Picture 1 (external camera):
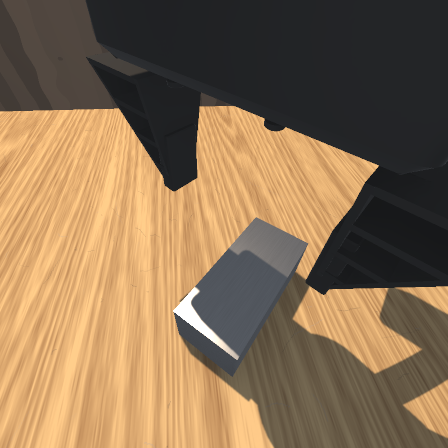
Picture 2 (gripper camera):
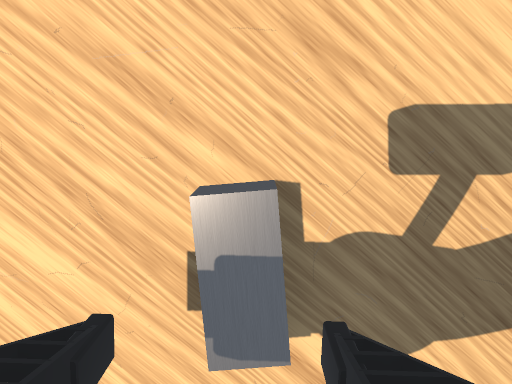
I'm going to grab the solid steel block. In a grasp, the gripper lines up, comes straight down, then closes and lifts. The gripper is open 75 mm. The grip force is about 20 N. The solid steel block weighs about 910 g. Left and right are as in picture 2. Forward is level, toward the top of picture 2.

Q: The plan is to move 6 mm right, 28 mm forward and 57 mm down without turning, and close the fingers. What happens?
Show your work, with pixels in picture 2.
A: Open fingertips: (164, 223) and (317, 228)
Their height above the table: 20 mm
Way in: clear.
The fingers overlap it by 14 mm from their tips.
Width at the pads: 41 mm
Once gripped, the pads press on it about 5° from head-on.
Weight: about 910 g
Center of mass: (243, 271), 24 mm horizontally from the middle of where it's gripped
That's more twist than the pads can resist.
Answer: It swings in the fingers, since they grip too far from its center of mass.

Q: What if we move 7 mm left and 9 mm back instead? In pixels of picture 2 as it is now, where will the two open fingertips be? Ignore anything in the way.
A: (96, 358) and (301, 365)
